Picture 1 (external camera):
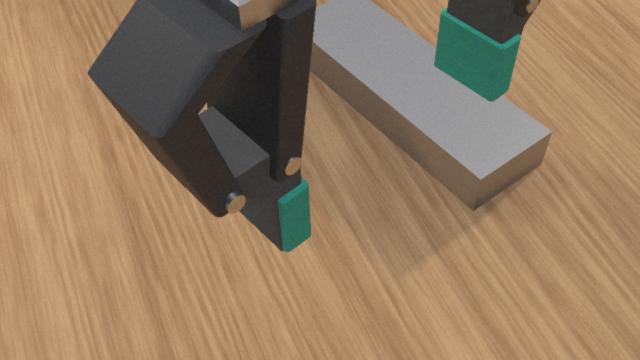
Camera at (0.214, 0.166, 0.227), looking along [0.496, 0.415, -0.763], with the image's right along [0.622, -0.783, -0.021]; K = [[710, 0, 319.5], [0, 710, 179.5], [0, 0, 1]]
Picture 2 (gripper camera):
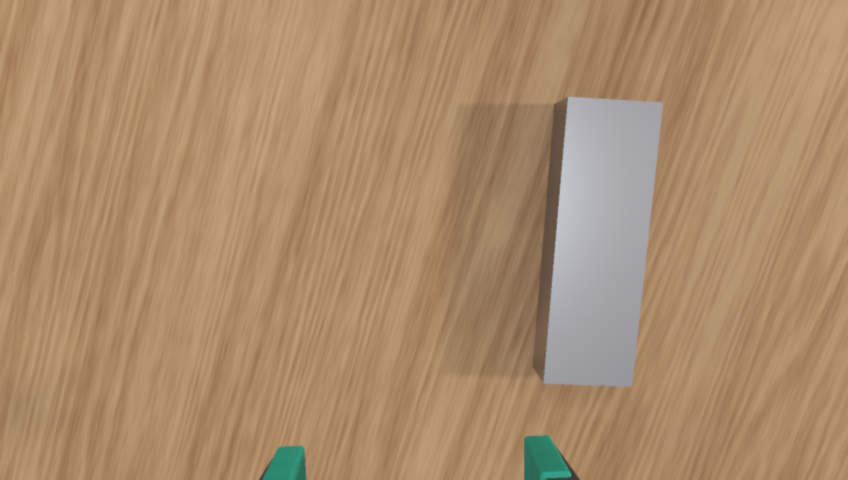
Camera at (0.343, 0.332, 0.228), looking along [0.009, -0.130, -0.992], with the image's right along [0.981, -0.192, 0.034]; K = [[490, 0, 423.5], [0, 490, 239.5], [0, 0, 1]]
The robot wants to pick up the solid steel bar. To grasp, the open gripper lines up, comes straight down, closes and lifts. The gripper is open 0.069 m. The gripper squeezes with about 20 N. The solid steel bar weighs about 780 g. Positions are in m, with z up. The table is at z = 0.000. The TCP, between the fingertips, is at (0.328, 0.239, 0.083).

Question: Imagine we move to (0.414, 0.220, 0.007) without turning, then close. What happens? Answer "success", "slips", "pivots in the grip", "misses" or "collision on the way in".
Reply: pivots in the grip

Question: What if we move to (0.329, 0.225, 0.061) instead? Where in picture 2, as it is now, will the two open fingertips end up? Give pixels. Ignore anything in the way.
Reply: (330, 476) and (518, 467)
